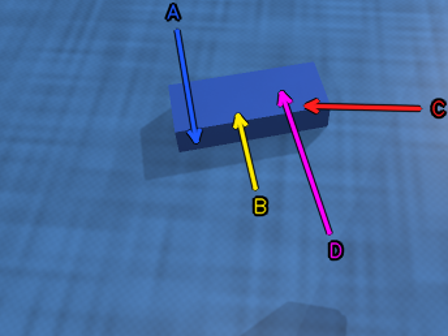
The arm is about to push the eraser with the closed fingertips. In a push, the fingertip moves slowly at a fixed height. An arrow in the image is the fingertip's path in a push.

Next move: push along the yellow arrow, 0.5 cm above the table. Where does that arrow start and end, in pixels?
From (255, 188) to (238, 115)

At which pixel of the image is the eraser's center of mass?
(248, 105)

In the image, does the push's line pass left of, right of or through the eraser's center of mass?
Left of it

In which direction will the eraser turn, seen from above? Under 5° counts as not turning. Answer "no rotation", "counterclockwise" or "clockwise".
clockwise
